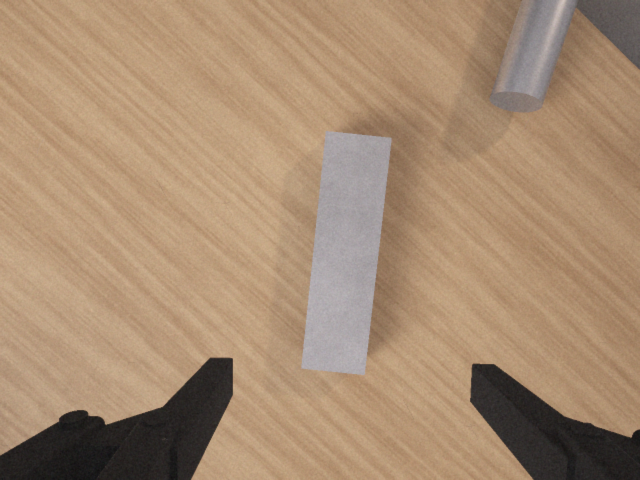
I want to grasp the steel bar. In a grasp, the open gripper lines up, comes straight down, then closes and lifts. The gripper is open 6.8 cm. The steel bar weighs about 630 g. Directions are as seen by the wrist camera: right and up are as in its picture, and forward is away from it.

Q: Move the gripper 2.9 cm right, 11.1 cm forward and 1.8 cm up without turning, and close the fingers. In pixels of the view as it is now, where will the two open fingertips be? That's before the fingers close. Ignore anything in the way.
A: (327, 276) and (445, 279)

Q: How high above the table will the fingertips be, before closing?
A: 0.3 cm

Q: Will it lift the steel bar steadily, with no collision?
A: No

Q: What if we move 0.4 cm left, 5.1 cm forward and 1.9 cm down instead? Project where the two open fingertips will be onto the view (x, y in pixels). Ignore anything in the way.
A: (250, 378) and (412, 382)

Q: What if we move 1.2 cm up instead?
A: (232, 334) and (470, 340)

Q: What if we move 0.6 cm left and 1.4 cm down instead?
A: (211, 425) and (449, 431)

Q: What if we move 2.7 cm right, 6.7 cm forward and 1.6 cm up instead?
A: (325, 289) and (472, 293)

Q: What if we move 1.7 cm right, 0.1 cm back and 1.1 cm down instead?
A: (291, 416) and (531, 422)

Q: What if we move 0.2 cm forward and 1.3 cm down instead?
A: (234, 418) and (467, 424)

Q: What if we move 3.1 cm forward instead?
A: (252, 347) and (437, 351)
